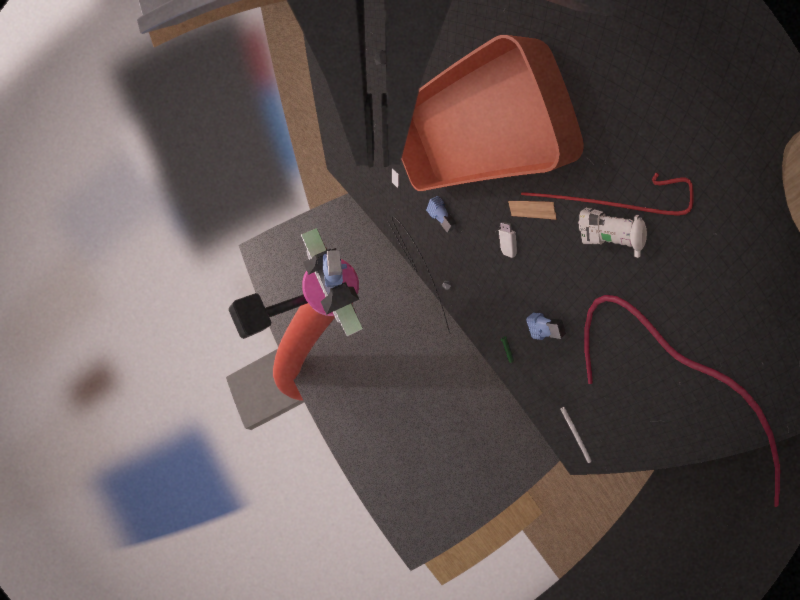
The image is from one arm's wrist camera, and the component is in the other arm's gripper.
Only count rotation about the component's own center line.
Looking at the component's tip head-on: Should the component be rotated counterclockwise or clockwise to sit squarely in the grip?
Counterclockwise
